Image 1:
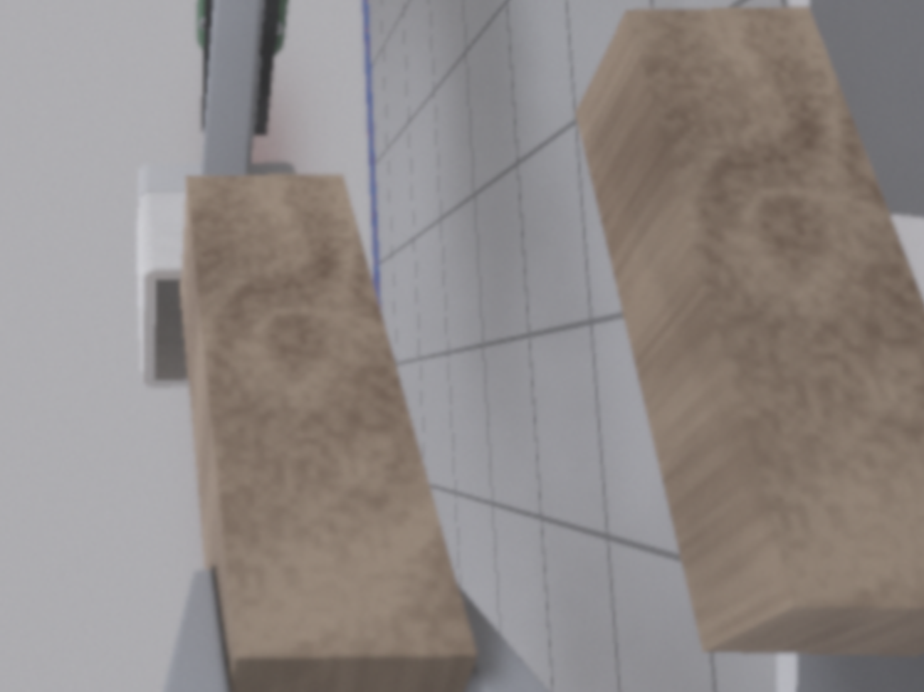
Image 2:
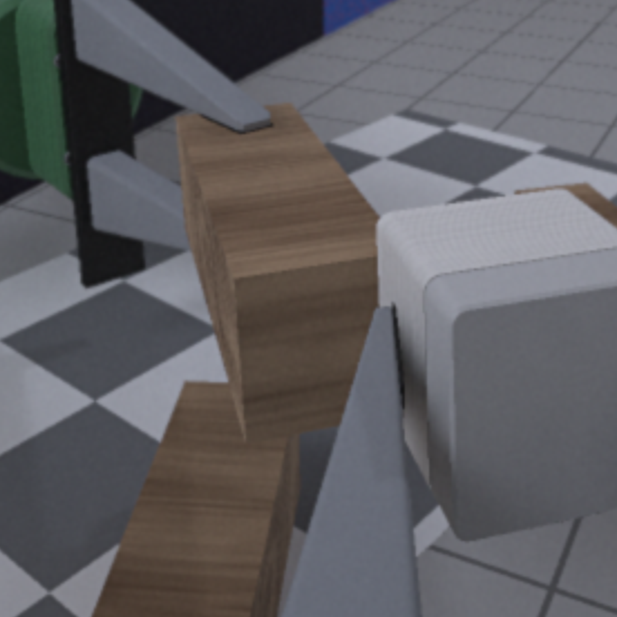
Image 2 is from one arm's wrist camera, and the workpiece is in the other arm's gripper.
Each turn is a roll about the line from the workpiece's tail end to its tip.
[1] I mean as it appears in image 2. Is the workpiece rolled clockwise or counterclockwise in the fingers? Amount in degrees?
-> 0°
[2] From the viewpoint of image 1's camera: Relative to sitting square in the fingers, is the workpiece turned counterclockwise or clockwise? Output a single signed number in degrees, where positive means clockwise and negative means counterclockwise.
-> 0
